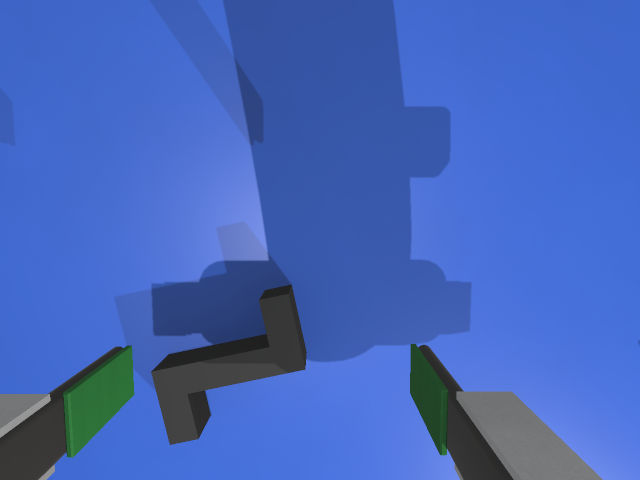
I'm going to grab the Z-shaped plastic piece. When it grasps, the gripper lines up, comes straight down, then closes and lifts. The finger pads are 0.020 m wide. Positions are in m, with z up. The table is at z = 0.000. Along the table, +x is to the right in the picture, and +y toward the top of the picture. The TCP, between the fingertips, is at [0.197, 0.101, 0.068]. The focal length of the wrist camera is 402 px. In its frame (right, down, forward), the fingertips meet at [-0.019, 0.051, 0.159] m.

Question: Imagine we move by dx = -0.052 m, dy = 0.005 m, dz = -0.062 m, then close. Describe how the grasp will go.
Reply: A finger hits the Z-shaped plastic piece on the way in.
